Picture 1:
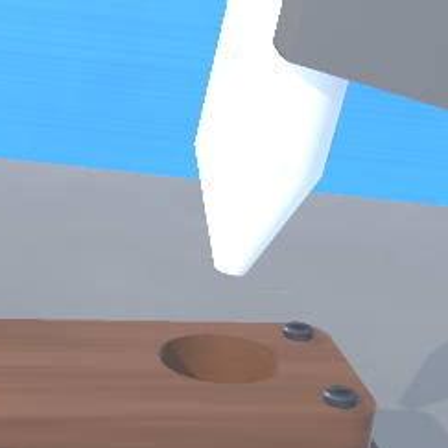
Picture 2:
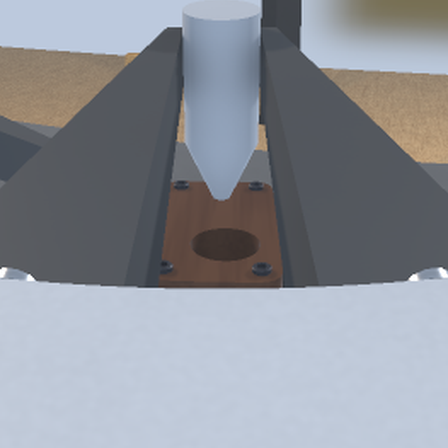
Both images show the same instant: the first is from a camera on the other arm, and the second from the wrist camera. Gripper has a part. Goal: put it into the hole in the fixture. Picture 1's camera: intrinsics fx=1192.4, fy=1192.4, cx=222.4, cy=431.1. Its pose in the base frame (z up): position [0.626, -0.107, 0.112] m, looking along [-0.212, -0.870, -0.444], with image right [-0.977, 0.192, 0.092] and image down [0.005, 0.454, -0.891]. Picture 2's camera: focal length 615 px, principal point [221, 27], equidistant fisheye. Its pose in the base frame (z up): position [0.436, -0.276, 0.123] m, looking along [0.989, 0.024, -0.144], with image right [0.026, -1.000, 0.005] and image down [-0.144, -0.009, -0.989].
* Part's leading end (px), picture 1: [230, 269]
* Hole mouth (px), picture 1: [221, 357]
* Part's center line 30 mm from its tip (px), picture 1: [282, 66]
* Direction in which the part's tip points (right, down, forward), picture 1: [-0.24, 0.88, 0.41]
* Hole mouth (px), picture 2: [225, 243]
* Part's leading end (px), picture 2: [221, 195]
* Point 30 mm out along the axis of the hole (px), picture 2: [226, 142]
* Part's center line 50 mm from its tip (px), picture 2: [221, 15]
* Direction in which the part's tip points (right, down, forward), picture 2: [0.00, 0.96, 0.29]
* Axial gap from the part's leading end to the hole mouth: 1.48 cm
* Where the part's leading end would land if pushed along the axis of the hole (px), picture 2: [221, 243]
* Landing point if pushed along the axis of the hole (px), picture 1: [220, 360]
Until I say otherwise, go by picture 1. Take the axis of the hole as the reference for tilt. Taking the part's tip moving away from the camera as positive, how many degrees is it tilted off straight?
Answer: -2°
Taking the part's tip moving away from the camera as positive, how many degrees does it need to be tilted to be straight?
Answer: 2°
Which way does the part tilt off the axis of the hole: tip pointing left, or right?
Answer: Left
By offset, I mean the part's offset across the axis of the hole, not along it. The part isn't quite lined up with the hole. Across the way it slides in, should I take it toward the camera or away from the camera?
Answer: away
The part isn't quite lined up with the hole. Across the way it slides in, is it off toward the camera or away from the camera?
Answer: toward
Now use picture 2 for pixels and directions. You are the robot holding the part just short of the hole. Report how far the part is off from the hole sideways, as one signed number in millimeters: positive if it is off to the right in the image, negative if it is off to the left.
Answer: -1.2 mm
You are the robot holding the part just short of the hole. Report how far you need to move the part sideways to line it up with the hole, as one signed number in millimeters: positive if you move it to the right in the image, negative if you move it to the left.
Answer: +1.2 mm
